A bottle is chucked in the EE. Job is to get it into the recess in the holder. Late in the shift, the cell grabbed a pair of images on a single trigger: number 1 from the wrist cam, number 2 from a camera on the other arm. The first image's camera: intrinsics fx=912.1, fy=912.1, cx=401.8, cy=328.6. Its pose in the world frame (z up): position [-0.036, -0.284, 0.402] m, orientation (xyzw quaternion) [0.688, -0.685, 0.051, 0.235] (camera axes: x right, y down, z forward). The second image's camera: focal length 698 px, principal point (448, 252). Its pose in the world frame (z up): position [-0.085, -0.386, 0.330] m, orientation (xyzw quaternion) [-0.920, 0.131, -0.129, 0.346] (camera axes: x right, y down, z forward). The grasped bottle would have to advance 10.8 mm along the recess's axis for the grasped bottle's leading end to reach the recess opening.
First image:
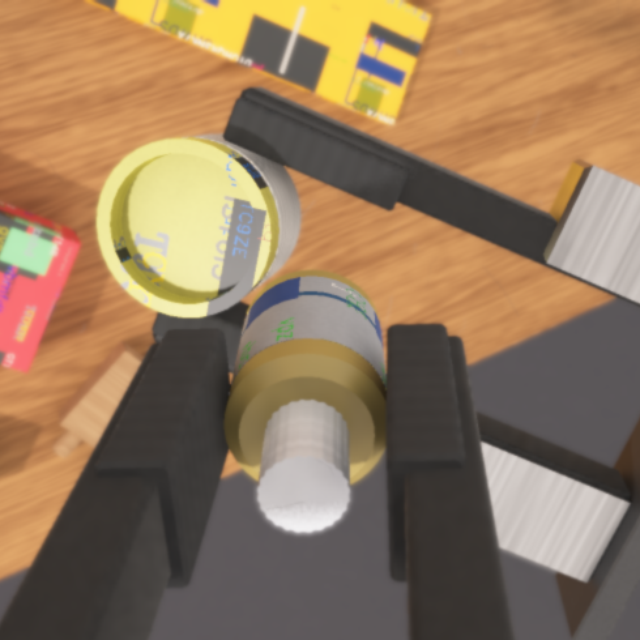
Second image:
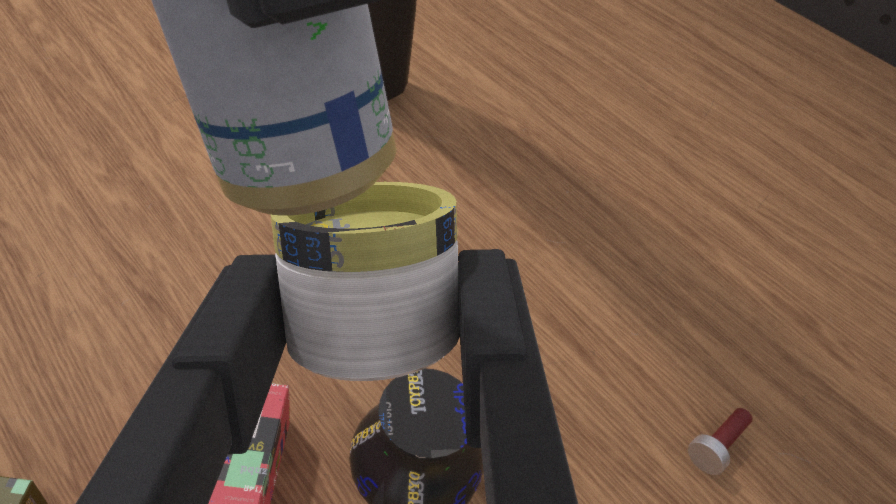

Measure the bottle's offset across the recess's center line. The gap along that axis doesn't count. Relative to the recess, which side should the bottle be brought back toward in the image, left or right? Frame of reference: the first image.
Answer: Left
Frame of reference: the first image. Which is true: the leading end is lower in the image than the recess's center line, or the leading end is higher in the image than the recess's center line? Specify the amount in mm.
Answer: 12.9 mm lower
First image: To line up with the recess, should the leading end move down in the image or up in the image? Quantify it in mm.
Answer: 12.9 mm up
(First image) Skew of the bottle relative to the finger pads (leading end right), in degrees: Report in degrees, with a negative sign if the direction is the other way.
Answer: -3
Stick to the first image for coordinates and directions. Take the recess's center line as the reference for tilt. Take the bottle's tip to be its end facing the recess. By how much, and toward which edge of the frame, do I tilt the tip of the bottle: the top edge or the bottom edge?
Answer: 11° toward the bottom edge
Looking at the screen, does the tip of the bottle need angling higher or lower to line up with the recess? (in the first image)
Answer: Lower
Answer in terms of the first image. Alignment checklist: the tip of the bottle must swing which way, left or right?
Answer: right
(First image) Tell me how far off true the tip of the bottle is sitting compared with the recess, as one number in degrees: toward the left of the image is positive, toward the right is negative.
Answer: 10°
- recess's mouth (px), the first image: (183, 230)
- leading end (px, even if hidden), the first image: (313, 327)
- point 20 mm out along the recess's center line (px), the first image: (134, 250)
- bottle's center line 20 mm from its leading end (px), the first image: (309, 392)
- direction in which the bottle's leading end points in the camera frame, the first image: [-0.06, -0.43, 0.90]
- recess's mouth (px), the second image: (364, 204)
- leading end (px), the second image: (313, 178)
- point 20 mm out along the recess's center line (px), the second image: (354, 74)
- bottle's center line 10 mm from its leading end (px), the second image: (291, 98)
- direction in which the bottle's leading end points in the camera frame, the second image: [0.14, 0.82, 0.55]
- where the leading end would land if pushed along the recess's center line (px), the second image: (322, 264)
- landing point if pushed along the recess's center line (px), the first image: (326, 311)
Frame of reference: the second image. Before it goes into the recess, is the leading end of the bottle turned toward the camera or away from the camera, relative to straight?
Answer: away
